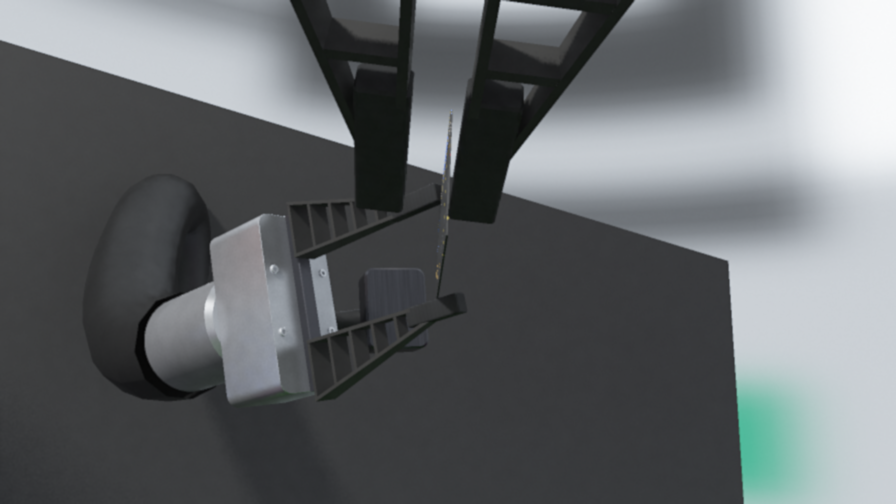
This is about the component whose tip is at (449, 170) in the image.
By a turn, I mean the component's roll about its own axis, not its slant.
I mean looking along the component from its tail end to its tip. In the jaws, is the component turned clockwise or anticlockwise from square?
Anticlockwise
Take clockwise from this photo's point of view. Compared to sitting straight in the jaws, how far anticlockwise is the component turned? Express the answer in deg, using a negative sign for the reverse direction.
-14
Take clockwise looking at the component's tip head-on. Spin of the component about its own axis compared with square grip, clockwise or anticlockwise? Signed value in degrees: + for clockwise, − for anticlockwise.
14
